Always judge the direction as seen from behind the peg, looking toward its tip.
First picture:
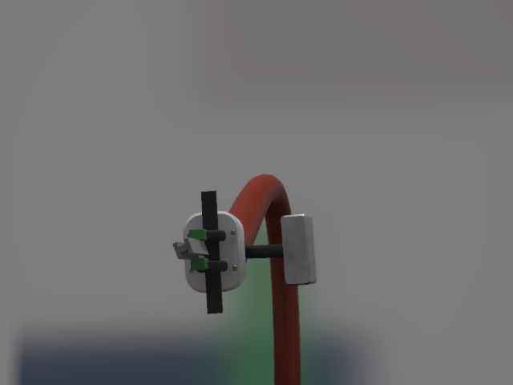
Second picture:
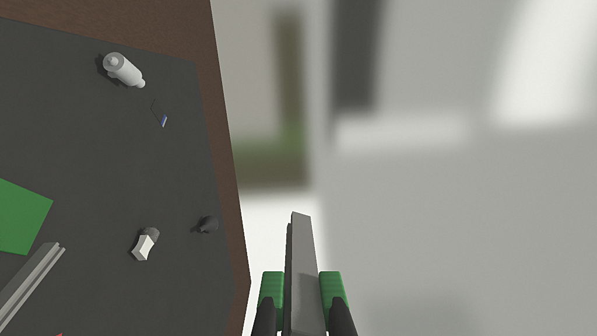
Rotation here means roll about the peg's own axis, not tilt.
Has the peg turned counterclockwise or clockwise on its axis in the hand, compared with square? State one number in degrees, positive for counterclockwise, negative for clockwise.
-18

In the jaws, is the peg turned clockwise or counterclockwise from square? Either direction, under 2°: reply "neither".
Clockwise

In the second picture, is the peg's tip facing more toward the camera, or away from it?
Away
